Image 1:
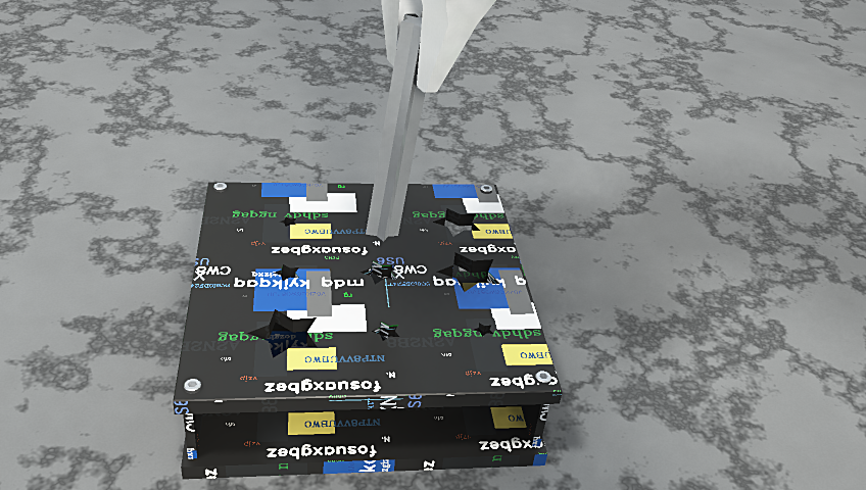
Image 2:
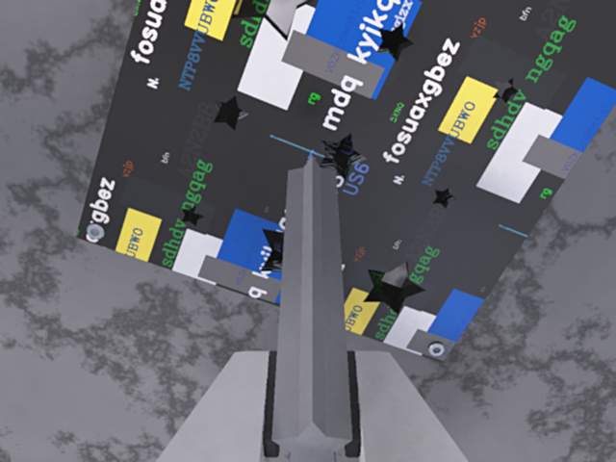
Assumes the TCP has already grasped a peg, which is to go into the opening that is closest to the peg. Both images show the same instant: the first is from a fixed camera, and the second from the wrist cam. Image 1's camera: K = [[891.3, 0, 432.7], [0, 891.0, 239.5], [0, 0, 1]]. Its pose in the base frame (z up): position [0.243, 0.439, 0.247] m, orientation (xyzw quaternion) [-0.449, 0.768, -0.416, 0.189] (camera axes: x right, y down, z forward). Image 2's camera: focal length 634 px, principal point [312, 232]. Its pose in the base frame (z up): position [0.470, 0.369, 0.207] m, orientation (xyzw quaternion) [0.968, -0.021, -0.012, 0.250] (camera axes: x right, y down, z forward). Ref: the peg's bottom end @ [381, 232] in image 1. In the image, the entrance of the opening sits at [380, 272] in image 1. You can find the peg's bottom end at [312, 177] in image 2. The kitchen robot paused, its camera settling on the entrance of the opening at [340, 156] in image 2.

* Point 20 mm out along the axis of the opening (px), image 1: [382, 229]
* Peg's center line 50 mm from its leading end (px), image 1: [403, 103]
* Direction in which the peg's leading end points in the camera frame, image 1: [-0.18, 0.84, 0.52]
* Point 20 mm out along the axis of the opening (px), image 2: [342, 186]
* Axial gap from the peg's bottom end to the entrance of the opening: 25 mm
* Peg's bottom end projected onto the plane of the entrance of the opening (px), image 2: [313, 140]
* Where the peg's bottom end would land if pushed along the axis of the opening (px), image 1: [377, 286]
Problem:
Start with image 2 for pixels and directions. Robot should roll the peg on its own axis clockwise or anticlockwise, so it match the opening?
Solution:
clockwise
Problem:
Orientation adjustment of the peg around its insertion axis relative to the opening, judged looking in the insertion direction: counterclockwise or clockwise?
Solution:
clockwise
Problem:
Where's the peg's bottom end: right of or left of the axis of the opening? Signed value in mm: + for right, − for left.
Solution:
-8
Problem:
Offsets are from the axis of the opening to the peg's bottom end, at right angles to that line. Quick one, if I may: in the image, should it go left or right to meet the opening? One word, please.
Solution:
right
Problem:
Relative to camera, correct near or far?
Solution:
Far
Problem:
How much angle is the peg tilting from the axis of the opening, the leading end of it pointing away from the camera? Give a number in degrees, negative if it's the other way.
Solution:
-7
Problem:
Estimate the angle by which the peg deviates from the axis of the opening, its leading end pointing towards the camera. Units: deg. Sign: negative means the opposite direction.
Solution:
7
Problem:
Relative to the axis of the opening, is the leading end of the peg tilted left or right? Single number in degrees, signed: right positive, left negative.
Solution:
0
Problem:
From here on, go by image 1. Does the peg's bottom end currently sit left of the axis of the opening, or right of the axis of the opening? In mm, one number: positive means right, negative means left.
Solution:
-1
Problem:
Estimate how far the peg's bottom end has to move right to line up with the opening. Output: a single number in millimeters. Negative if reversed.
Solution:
1
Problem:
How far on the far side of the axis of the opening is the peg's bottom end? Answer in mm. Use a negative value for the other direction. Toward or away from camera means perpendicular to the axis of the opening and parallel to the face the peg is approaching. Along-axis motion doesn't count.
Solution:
-9
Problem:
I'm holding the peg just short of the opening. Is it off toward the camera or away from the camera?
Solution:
It's off toward the camera.
